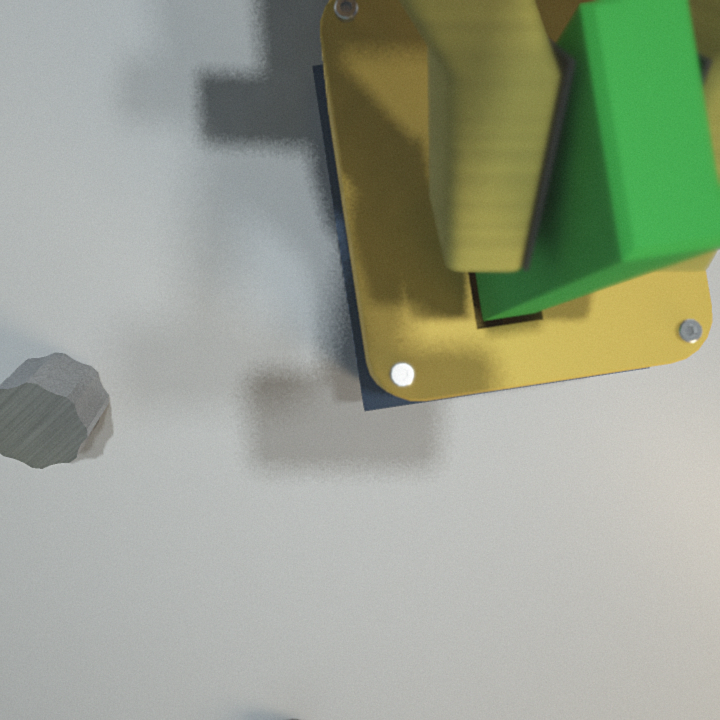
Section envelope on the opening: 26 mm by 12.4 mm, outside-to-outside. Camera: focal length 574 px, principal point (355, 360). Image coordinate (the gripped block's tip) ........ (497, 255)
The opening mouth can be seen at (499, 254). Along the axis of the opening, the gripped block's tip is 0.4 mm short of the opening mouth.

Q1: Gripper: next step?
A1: It's lined up and straight, so push it straight in.
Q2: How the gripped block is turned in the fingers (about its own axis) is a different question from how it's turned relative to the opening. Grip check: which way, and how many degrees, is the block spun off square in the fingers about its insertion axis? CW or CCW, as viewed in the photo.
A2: CCW 9°
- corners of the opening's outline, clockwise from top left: (455, 190), (521, 180), (543, 319), (476, 329)
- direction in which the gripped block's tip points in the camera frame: [0.00, 0.03, 1.00]
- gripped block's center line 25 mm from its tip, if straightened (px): (541, 217)
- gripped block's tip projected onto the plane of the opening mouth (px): (497, 255)
